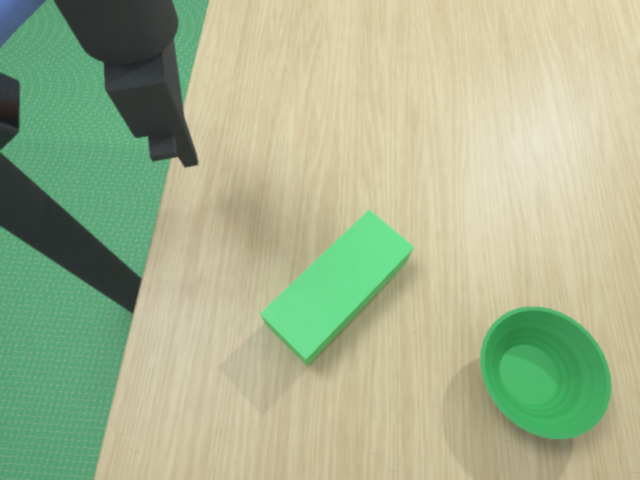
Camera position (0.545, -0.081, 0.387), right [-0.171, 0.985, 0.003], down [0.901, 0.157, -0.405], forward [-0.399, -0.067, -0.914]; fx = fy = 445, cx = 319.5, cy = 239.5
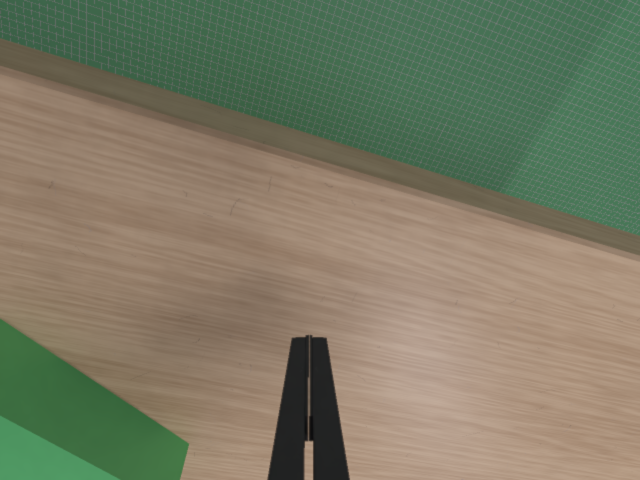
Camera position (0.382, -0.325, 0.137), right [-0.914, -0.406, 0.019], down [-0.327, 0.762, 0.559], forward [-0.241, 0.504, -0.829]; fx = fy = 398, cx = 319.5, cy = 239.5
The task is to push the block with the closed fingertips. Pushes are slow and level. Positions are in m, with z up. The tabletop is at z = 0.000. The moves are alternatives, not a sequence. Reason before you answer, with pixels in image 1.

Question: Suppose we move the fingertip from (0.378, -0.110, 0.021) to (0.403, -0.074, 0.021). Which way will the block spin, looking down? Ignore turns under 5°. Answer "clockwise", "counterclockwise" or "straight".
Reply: Center of mass: (338, 285)
Path: (318, 232) to (354, 264)
Looking along the push, its line passes 0.024 m left of the center of mass.
Pushing on the left turns it clockwise.
Answer: clockwise

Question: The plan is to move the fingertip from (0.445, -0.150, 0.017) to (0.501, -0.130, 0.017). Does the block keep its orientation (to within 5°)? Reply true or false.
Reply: Center of mass: (338, 285)
Path: (260, 296) to (268, 366)
Looking along the push, its line passes 0.068 m right of the center of mass.
Pushing on the right turns it counterclockwise.
Answer: false

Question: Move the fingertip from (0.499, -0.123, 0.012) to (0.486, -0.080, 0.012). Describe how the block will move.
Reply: Center of mass: (338, 285)
Path: (277, 366) to (333, 360)
Looking along the push, its line passes 0.061 m right of the center of mass.
Pushing on the right turns it counterclockwise.
Answer: It slides, and turns counterclockwise by about 20° (seen from above).
